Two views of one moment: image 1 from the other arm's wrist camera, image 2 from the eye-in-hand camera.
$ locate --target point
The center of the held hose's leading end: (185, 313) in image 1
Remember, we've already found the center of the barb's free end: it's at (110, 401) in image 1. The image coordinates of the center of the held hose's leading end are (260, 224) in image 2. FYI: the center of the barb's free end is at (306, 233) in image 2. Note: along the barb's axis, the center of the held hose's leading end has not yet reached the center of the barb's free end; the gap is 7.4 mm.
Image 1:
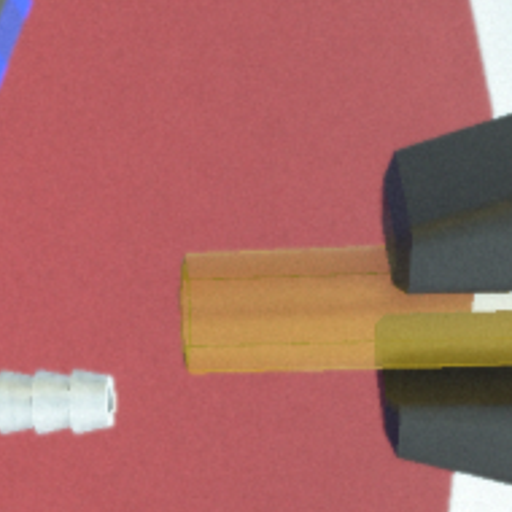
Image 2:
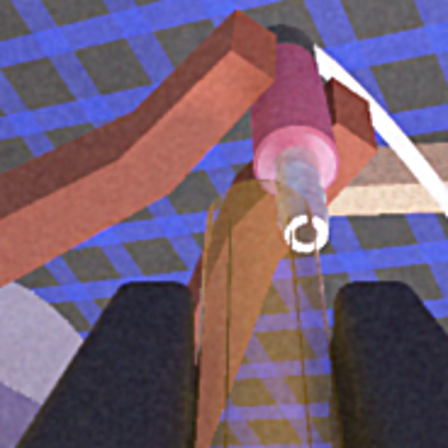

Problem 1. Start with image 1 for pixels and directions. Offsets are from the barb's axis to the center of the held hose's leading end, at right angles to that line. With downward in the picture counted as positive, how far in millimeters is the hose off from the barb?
-8.6 mm
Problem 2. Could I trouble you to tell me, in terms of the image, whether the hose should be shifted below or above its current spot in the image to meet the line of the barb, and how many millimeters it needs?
Below, 8.6 mm
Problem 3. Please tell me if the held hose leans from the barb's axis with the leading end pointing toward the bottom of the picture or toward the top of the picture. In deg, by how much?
1 deg down
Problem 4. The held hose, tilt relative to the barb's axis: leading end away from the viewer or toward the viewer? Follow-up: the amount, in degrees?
0 deg
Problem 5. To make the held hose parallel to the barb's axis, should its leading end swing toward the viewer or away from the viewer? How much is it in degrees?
0 deg
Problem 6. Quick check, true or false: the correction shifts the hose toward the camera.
True
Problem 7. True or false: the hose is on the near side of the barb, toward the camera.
False
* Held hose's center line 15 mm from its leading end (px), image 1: (338, 308)
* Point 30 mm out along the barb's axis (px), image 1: (421, 398)
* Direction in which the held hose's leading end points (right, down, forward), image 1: [-0.99, 0.02, 0.15]
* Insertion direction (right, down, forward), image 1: [-0.99, 0.01, 0.14]
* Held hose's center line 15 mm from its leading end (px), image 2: (263, 324)
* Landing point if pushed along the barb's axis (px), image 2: (257, 185)
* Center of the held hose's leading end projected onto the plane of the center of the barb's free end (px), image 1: (112, 314)
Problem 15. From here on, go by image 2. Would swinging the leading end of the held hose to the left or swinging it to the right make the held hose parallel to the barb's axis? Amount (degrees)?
1 deg left
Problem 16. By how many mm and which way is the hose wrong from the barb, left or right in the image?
5.1 mm left
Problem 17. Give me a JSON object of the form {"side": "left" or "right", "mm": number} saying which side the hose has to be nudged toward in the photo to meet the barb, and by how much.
{"side": "right", "mm": 5.1}
